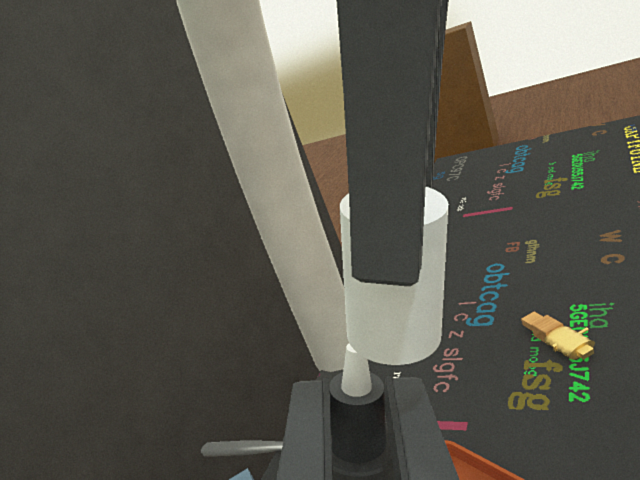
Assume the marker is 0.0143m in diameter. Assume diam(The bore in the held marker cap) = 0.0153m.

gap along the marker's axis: 1.18 cm
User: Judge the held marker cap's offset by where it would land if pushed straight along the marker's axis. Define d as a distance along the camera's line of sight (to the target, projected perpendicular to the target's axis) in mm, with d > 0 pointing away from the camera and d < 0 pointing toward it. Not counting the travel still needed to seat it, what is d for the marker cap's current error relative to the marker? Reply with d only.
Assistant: -12.5
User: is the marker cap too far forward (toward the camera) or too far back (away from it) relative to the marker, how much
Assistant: too far forward, 12.5 mm
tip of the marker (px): (355, 347)
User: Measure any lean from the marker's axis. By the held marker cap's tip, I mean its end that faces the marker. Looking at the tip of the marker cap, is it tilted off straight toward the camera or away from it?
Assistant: Away
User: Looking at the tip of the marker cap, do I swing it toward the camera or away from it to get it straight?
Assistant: Toward
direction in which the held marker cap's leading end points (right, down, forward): [0.07, 0.87, 0.48]
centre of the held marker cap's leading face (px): (393, 333)
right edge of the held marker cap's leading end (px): (440, 333)
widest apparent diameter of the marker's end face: 19 px
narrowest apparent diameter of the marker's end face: 11 px
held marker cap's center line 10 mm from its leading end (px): (393, 291)
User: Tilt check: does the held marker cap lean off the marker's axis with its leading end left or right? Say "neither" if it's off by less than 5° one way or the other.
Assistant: neither
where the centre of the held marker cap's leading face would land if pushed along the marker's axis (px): (392, 382)
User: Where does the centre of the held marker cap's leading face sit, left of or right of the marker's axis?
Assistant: right
